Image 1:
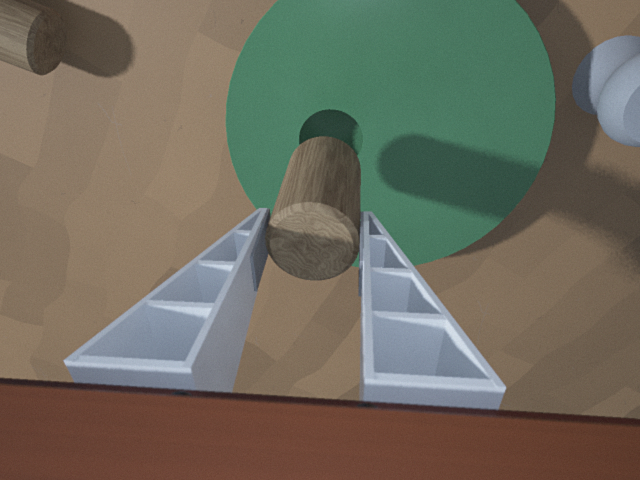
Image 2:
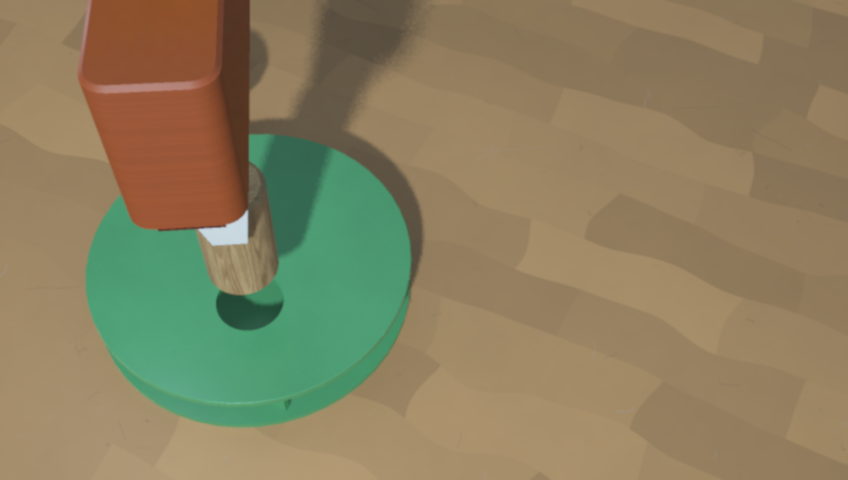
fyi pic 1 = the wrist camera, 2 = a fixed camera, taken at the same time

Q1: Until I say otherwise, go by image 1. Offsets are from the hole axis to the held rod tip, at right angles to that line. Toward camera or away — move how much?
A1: 0.9 mm toward the camera.
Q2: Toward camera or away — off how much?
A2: 0.9 mm away from the camera.
